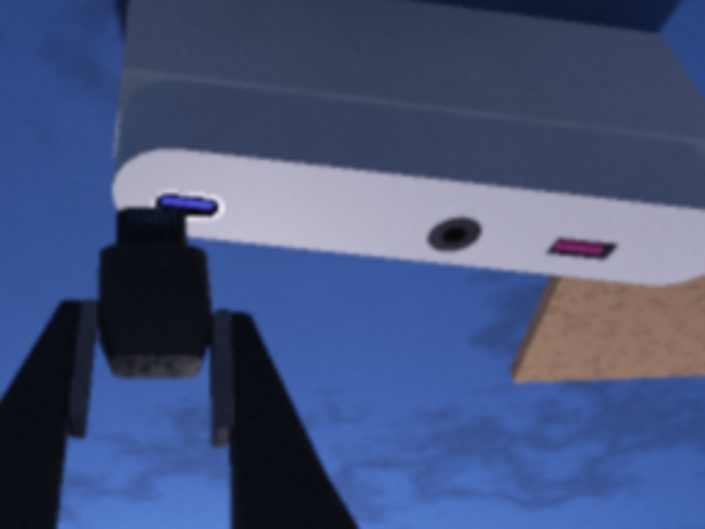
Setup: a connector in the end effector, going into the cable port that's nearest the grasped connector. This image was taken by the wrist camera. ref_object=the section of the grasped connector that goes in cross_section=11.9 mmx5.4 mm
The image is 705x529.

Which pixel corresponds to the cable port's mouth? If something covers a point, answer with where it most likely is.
(187, 205)
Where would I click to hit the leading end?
(150, 217)
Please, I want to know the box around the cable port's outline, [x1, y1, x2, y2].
[154, 192, 221, 218]
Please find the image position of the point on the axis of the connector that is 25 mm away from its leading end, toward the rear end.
(155, 342)
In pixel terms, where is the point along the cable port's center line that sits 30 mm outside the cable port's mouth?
(185, 340)
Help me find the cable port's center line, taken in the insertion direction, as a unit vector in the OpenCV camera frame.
[0.03, -0.79, 0.61]
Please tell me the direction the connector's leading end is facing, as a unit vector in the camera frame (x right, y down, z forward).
[-0.04, -0.79, 0.61]
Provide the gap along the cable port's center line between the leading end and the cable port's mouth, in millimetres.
10.8 mm
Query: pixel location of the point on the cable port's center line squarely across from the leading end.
(186, 250)
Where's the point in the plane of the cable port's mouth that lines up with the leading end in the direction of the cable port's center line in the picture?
(153, 172)
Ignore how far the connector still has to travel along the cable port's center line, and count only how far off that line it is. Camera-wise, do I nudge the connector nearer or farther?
farther
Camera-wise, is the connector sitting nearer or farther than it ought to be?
nearer
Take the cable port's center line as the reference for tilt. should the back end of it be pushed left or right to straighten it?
left
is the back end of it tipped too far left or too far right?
right
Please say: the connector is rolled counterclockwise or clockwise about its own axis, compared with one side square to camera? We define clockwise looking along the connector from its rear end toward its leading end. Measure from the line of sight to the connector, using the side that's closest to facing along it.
clockwise
